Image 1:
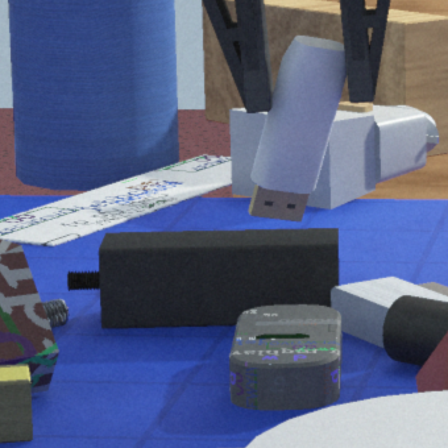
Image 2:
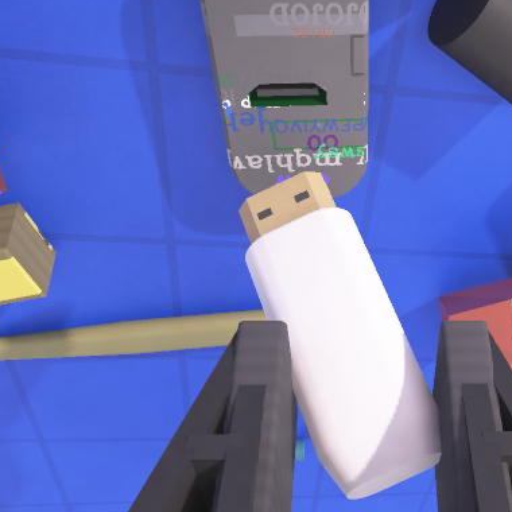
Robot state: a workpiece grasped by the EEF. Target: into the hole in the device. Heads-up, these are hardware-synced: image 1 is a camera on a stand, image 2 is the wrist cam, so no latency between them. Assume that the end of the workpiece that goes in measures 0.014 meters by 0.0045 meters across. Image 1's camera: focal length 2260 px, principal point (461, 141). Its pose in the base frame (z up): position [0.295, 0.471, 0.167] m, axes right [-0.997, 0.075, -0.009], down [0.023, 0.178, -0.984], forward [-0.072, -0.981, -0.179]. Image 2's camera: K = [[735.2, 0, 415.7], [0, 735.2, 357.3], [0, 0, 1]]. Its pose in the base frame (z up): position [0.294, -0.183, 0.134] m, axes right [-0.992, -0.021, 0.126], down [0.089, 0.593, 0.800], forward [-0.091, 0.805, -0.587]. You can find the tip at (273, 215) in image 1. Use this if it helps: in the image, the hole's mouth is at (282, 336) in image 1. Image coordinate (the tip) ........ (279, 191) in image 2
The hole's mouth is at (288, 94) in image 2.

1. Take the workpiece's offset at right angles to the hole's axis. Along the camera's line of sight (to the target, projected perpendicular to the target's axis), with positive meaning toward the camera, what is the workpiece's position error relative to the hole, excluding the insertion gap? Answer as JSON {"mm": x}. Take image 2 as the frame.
{"mm": 3.8}

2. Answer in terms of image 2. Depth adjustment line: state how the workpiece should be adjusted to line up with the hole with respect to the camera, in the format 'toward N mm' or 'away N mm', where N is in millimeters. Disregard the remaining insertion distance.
away 3.8 mm

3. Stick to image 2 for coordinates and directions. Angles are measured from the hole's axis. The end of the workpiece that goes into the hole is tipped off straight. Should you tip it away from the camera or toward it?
away

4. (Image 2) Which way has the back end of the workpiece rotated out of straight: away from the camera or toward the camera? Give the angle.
Away from the camera, 10°

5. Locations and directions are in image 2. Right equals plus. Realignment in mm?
1.9 mm

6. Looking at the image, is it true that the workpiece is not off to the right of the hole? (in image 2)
Yes

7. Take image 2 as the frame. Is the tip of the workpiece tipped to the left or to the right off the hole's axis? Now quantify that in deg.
16° left

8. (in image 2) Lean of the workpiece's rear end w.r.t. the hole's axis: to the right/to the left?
Right

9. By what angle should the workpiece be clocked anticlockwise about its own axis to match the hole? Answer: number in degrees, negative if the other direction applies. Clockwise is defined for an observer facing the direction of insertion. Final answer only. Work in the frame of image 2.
-18

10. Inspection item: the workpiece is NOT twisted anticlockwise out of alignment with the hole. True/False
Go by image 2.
False
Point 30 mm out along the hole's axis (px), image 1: (279, 223)
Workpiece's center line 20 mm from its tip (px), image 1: (292, 146)
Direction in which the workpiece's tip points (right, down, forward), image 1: [-0.27, 0.90, 0.33]
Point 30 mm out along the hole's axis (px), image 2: (292, 204)
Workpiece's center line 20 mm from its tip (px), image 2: (322, 296)
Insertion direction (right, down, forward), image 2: [-0.13, -0.80, 0.59]
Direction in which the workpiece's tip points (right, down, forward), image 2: [-0.38, -0.84, 0.38]
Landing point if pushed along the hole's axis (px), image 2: (276, 76)
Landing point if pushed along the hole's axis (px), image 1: (276, 332)

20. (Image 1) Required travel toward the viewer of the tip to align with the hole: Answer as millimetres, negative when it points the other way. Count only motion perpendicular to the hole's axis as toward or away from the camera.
4.0

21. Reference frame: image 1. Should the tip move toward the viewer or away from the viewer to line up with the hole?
Toward
